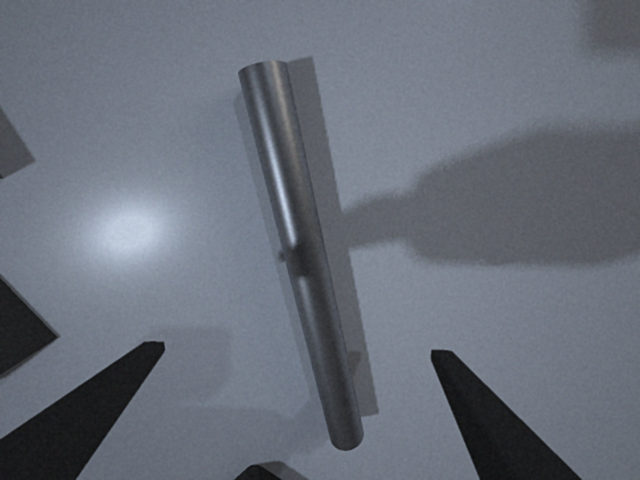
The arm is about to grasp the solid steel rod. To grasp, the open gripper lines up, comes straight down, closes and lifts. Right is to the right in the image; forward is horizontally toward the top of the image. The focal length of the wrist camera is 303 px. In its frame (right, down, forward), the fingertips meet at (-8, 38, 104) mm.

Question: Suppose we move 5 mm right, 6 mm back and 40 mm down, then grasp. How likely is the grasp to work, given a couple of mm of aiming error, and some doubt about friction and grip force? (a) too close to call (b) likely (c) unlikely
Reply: a
